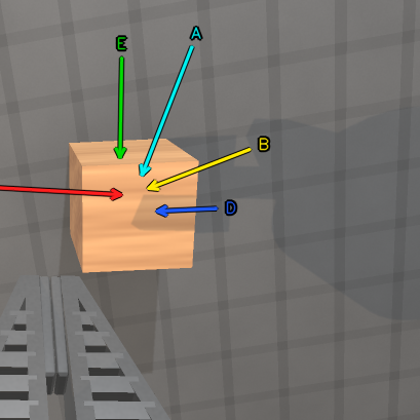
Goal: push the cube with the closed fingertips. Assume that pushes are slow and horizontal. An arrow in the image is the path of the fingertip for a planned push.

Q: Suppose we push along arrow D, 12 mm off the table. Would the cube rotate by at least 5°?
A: Yes
